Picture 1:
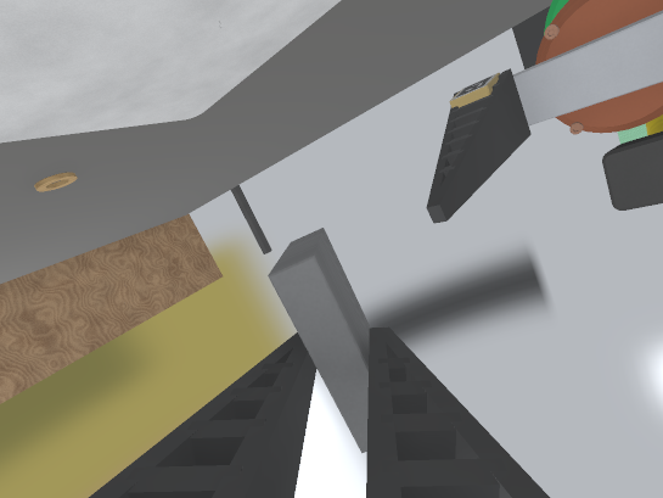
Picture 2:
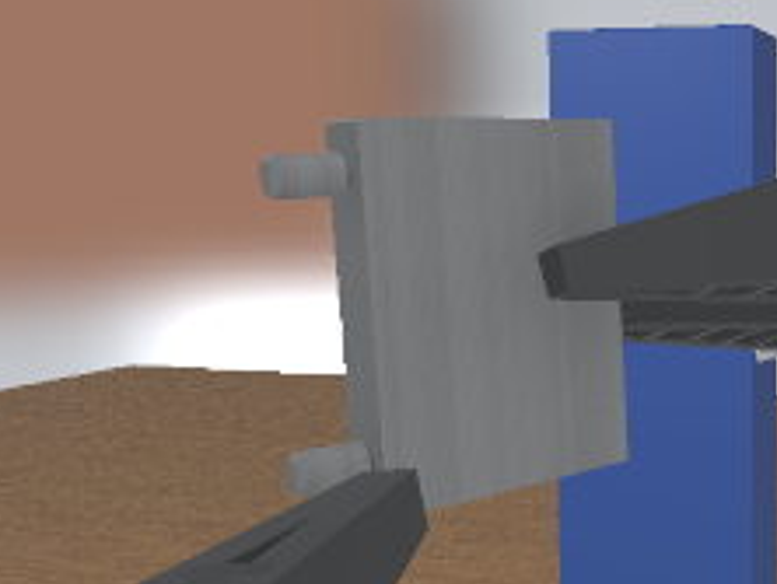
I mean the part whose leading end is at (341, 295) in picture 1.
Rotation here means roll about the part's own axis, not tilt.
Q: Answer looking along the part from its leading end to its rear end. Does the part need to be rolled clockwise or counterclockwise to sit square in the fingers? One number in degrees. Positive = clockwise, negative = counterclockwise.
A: -20

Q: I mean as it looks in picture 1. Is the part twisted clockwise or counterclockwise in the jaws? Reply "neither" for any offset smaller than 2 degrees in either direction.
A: counterclockwise

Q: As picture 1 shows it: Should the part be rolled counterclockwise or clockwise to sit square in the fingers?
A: clockwise

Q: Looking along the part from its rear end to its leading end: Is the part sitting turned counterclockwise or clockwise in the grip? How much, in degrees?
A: counterclockwise, 20 degrees
